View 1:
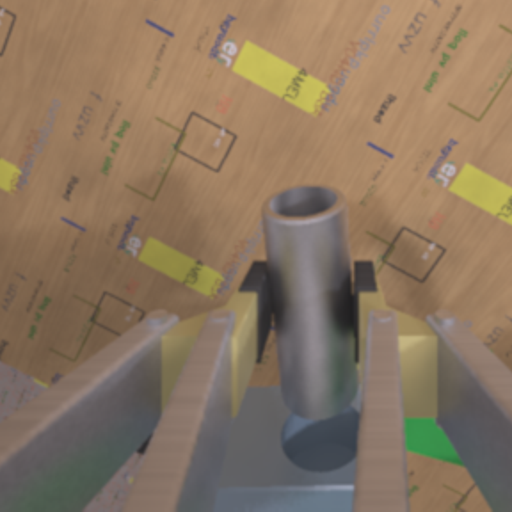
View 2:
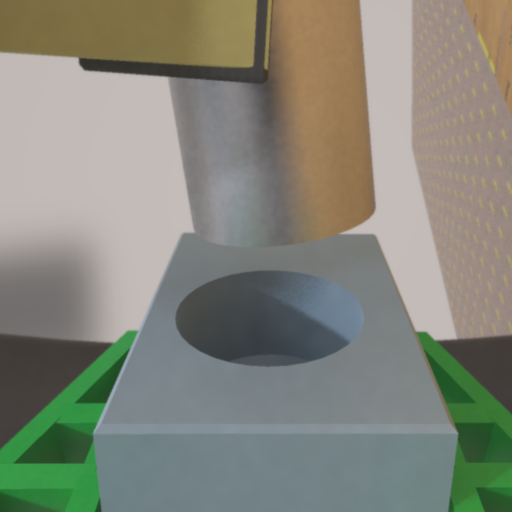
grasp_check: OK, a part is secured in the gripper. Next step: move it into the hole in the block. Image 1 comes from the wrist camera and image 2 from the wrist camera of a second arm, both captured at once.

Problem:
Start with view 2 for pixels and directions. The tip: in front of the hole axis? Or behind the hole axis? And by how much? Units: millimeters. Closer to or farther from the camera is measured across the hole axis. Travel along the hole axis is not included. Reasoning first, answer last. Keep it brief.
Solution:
View 2: tip at (284, 213), hole at (270, 311)
View 1: tip at (320, 382), hole at (323, 431)
Let g be the gap along the axis, d the offset away from view 2's camera, and s the offset to the right in view 2
s ≈ 2.0 mm
In view 2 it looks 13.8 mm out along the axis: 0.87 g + 0.49 d - 0.01 s = 13.8
In view 1 it looks -0.6 mm across the axis (right is positive): -1.0 d + 0.07 s = -0.6
Solving: g = 15.5 mm, d = 0.7 mm
=> Behind, 0.7 mm
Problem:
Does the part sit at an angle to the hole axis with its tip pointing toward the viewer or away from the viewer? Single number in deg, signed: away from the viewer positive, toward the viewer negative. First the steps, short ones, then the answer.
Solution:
If it were straight, the part would be seen about 70° from end-on
It's seen about 73° from end-on
Its back end leans 73 - 70 = 3° away from the viewer, so its tip points toward the viewer
=> -3
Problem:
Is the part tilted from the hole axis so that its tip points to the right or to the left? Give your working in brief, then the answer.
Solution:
Tip at (284, 213)
10 mm back along its center line: (276, 145)
If it were straight, that would be at (285, 145)
The difference has a component of 9.2 px to the left
At about 7.22 px/mm, that's 9.2 / 7.22 = 1.3 mm
Its back end leans asin(1.3 / 10) = 7° that way, so its tip points to the right
=> Right
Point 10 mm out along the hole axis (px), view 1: (322, 402)
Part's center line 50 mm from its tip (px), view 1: (308, 246)
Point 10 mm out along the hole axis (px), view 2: (270, 250)
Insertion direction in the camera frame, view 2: [-0.02, 0.95, 0.31]
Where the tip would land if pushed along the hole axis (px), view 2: (283, 308)
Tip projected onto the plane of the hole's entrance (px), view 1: (321, 426)
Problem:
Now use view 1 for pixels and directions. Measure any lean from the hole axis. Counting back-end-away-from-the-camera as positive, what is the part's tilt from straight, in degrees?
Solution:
-7 degrees
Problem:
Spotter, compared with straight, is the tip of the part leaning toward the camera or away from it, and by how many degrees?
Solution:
Away from the camera, 7°
